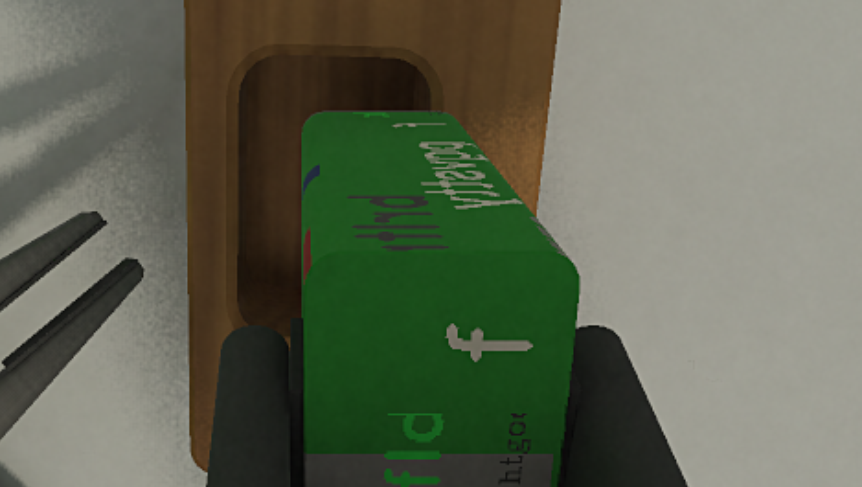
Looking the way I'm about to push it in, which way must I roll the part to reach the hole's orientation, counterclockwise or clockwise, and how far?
Clockwise, 2°.
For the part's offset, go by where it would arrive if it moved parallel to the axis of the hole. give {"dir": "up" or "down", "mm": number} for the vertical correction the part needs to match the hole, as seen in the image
{"dir": "up", "mm": 3.0}
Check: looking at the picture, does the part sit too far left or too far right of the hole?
Too far right
